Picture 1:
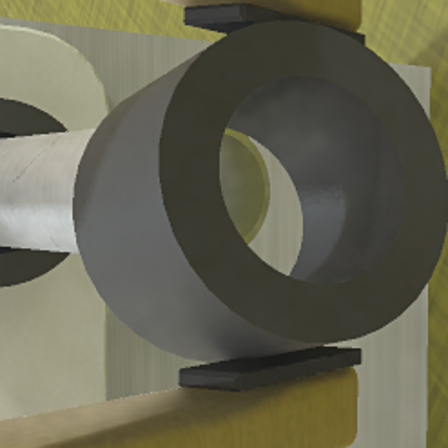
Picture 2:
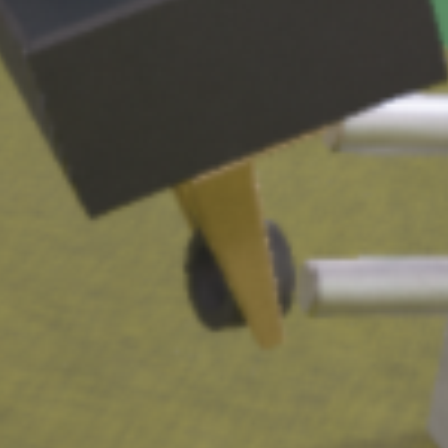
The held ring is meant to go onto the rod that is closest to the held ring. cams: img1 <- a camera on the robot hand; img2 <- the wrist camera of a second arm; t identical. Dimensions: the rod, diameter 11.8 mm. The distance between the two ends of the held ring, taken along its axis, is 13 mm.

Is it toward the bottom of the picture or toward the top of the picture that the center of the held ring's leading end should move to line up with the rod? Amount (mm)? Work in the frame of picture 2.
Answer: Down, 3.6 mm
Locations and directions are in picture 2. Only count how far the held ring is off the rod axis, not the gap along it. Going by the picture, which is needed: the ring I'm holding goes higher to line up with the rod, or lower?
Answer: lower
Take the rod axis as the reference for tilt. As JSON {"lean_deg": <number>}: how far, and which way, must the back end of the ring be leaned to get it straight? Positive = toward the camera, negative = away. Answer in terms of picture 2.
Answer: {"lean_deg": -10}
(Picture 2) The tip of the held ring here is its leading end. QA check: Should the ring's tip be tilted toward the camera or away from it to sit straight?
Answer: The tip should be tilted 10° toward the camera.
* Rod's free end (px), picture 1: [211, 190]
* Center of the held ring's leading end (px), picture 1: [219, 217]
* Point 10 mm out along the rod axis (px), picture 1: [275, 190]
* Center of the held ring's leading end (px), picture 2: [268, 271]
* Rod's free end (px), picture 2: [305, 288]
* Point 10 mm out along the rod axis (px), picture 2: [257, 289]
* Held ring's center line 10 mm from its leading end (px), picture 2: [224, 276]
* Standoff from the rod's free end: 7.4 mm
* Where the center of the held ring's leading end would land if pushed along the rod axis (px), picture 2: [303, 270]
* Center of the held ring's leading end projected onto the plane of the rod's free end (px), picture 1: [174, 216]
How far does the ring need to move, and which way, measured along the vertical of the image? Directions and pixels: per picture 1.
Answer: 2.0 mm toward the top
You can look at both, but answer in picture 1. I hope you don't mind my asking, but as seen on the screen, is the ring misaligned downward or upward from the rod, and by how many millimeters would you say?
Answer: Downward, 2.0 mm
